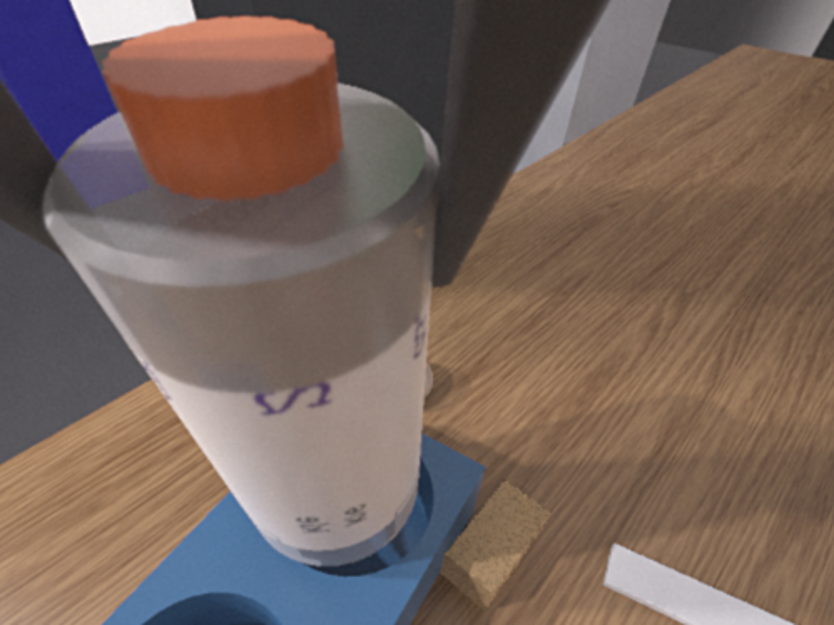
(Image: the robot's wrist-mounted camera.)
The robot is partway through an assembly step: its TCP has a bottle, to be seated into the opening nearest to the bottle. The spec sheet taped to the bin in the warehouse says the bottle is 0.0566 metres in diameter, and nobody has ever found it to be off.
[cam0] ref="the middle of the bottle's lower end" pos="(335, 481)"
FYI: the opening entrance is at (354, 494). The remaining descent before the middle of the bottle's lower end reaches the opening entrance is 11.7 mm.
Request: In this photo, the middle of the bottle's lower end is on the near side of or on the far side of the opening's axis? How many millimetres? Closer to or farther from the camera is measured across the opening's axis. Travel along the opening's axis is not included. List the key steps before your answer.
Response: Leading end at (335, 481), opening at (354, 494)
Gap along the axis ≈ 11.7 mm
Pushed straight in, it lands at (338, 497)
Its miss has a component of 0.2 px to the near side
Scale that way ≈ 2.51 px/mm
Offset = 0.2 / 2.51 = 0.1 mm
=> Near side, 0.1 mm

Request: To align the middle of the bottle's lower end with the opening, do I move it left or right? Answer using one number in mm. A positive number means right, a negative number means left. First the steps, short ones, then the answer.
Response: Leading end at (335, 481), opening at (354, 494)
Gap along the axis ≈ 11.7 mm
Pushed straight in, it lands at (338, 497)
Its miss has a component of 16.0 px left
Scale that way ≈ 2.79 px/mm
Offset = 16.0 / 2.79 = 5.7 mm
=> 5.7

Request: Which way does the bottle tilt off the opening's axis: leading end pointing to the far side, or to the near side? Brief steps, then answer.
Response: If it were straight, the bottle would be seen about 29° from end-on
It's seen about 26° from end-on
Its rear end leans 29 - 26 = 3° to the near side, so its leading end points to the far side
=> Far side
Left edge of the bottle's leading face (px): (257, 498)
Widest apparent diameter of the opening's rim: 162 px
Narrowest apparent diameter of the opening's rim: 146 px
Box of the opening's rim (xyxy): [273, 428, 433, 576]
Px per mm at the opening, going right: 2.8
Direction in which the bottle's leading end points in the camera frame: [0.00, 0.61, 0.79]
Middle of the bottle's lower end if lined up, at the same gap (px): (351, 478)
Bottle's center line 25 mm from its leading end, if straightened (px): (326, 441)
